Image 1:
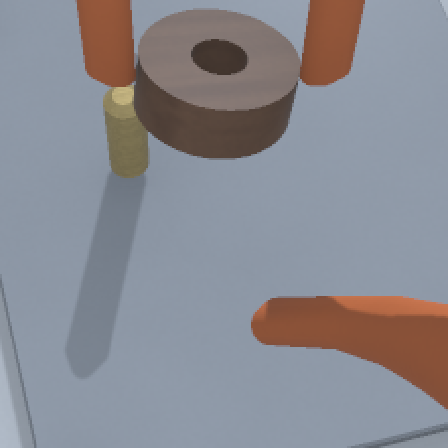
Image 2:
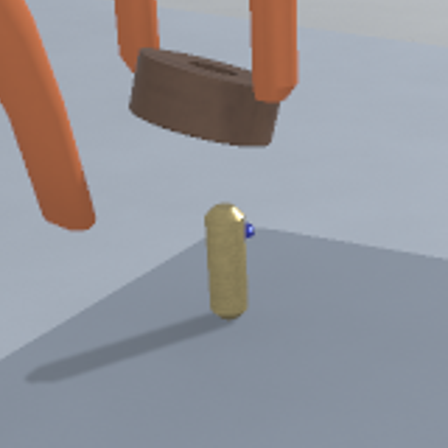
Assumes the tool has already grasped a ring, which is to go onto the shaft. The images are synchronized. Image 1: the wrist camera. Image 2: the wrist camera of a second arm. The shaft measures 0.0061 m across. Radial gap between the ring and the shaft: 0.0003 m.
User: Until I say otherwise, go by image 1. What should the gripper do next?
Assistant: Tilt the ring's top 7 deg left and 15 deg towards the camera, pivoting on its lower end. Shift the ring 11.2 mm left and 15.0 mm away from the camera. Then guide it straight on.
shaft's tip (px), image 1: (123,94)
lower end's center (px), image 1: (211,107)
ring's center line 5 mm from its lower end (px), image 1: (217,74)
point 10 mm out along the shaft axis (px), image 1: (119,48)
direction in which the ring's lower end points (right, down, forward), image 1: [-0.10, 0.64, 0.76]
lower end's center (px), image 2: (200,126)
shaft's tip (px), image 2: (223,206)
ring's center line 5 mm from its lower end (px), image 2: (208,87)
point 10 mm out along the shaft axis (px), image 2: (220,140)
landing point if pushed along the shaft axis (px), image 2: (208,251)
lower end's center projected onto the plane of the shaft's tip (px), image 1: (209,184)
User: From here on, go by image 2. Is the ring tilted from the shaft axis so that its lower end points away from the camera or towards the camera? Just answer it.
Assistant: towards
